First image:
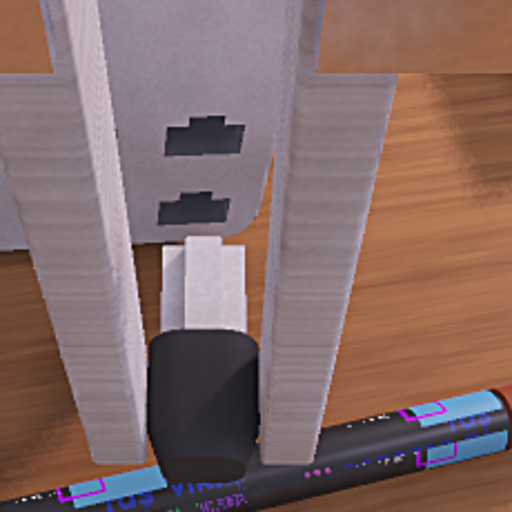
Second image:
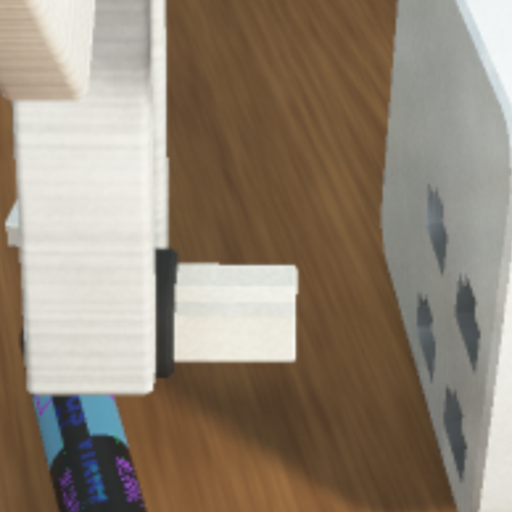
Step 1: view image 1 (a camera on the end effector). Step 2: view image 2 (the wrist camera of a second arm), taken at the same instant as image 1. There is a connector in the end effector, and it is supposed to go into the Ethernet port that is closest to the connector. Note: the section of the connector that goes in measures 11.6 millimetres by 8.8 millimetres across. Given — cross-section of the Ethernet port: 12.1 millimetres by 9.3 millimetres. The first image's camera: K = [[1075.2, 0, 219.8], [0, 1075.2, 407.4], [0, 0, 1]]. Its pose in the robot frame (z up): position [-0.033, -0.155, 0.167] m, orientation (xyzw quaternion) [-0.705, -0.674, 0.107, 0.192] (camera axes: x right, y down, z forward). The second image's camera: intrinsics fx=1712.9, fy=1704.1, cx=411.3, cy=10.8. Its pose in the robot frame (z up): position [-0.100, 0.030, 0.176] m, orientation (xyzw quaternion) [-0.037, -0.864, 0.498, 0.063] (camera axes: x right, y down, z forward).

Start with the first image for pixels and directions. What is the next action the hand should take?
Tilt the connector's rear end 8 degrees right, pivoting on its tip. Turn it 6 degrees clockwise, as seen from its rear end. Shift the connector 2.6 mm right and 1.8 mm away from the camera. Then guide it straight in.
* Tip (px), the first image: (204, 257)
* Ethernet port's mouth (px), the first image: (204, 140)
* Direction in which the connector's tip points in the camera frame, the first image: [0.00, -0.92, 0.40]
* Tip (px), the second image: (295, 312)
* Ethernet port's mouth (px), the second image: (467, 323)
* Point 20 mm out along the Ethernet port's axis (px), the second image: (311, 334)
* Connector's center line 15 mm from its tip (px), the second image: (175, 312)
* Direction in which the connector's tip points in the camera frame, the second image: [1.00, 0.02, 0.08]
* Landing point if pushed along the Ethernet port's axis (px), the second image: (463, 301)
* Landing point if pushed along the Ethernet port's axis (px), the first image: (186, 136)

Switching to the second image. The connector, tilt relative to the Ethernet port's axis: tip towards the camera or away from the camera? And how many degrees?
Towards, 6 degrees
